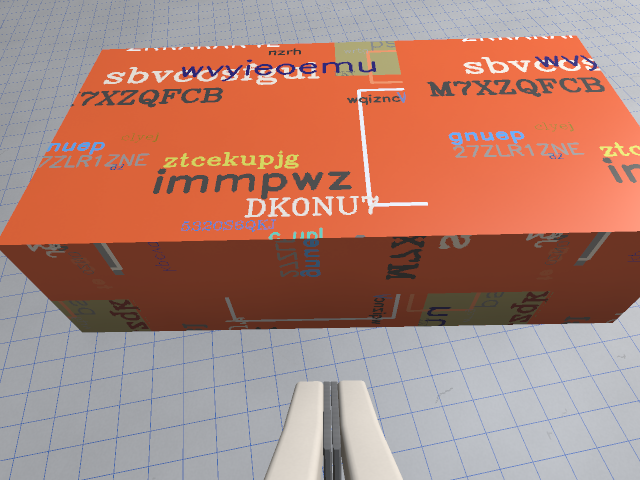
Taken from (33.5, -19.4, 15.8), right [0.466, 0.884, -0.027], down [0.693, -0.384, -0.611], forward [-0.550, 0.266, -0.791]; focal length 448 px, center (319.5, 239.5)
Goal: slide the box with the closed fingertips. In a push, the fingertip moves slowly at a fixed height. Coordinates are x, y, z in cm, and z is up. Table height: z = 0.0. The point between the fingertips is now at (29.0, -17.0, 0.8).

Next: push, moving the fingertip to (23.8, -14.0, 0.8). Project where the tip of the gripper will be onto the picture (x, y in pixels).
(335, 250)

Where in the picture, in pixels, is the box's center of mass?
(340, 177)

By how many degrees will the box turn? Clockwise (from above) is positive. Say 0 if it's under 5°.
0
